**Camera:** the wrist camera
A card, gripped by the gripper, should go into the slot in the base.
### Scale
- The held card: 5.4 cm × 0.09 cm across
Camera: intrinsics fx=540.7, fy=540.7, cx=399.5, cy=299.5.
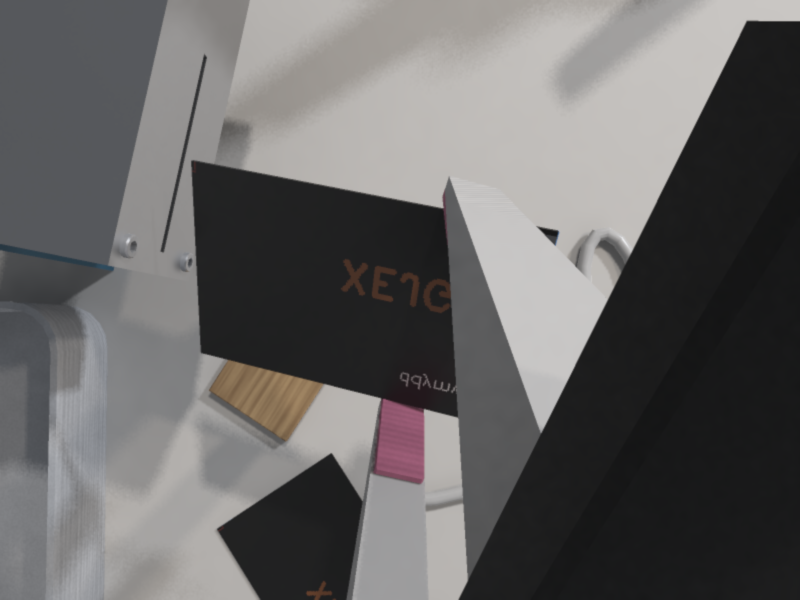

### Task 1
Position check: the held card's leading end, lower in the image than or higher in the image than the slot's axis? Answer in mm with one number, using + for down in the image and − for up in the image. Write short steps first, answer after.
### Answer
Leading end at (196, 264), slot at (184, 153)
Gap along the axis ≈ 12.3 mm
Pushed straight in, it lands at (151, 255)
Its miss has a component of 106.9 px down in the image
Scale that way ≈ 3.79 px/mm
Offset = 106.9 / 3.79 = 28.2 mm
Answer: 28.2
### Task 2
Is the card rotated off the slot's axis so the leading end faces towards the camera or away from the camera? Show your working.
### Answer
Leading end at (196, 264)
50 mm back along its center line: (382, 306)
If it were straight, that would be at (386, 302)
The difference has a component of 2.8 px towards the camera
At about 0.52 px/mm, that's 2.8 / 0.52 = 5.4 mm
Its tail end leans asin(5.4 / 50) = 6° that way, so its leading end points away from the camera
Answer: away
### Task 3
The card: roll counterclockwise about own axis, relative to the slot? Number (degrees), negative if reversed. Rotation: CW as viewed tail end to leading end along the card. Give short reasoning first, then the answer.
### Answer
Across its leading end, its midline runs from (191, 166) to (200, 348)
Matched to the slot, that would run from (220, 169) to (173, 361)
So it's rolled about 30° counterclockwise
Answer: 30
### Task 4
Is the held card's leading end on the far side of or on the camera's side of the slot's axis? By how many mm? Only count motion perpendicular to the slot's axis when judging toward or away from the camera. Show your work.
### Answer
Leading end at (196, 264), slot at (184, 153)
Gap along the axis ≈ 12.3 mm
Pushed straight in, it lands at (151, 255)
Its miss has a component of 17.2 px towards the camera
Scale that way ≈ 1.88 px/mm
Offset = 17.2 / 1.88 = 9.1 mm
Answer: 9.1 mm to the camera's side
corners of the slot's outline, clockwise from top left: (203, 54), (206, 58), (164, 251), (160, 250)
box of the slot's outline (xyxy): [160, 54, 206, 251]
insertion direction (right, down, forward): [-0.98, -0.20, 0.05]
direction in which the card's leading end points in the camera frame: [-0.97, -0.21, 0.15]
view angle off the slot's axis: 64°
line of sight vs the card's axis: 60°
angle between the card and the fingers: 79°
